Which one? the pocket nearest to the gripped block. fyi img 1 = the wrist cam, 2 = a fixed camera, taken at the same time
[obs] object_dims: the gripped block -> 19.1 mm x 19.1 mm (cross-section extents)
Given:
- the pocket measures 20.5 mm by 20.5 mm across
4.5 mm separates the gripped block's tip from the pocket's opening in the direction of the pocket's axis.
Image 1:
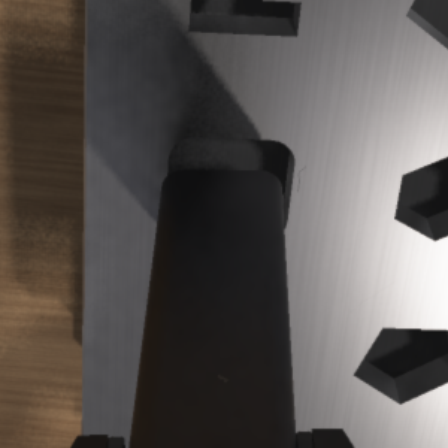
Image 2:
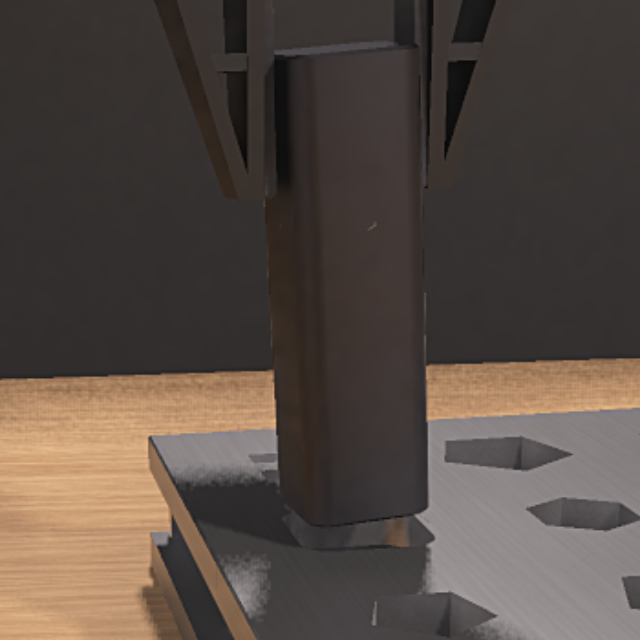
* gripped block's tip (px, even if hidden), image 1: (222, 216)
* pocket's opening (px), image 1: (229, 191)
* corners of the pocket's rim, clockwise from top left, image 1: (169, 135), (297, 140), (285, 242), (164, 238)
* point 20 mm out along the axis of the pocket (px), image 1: (234, 272)
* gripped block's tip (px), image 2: (353, 503)
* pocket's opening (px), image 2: (357, 527)
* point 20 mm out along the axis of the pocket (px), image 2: (359, 400)
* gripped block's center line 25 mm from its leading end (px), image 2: (347, 341)
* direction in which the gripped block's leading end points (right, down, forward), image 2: [0.08, 0.94, 0.32]
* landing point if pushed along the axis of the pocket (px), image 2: (352, 532)
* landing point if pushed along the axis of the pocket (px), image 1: (221, 199)
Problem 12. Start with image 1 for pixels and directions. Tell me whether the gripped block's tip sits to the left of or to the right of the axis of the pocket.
left
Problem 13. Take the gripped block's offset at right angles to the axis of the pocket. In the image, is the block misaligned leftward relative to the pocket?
Yes
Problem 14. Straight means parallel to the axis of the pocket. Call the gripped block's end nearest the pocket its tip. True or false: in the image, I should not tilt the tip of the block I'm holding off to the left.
False
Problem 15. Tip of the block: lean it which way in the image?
Left
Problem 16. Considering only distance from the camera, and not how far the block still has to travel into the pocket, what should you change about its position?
Move it closer to the camera
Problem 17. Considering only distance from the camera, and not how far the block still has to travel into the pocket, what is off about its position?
It is too far from the camera
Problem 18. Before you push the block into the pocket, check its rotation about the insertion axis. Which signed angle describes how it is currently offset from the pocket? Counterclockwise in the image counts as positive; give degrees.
+5°
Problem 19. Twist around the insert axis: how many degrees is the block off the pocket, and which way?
5°, counterclockwise
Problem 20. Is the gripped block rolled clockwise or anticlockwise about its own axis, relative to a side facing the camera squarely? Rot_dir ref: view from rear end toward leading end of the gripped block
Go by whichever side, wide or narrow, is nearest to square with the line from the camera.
anticlockwise
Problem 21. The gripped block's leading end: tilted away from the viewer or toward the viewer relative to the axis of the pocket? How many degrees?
0°
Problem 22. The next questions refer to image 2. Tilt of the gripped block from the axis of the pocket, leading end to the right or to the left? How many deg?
3° right
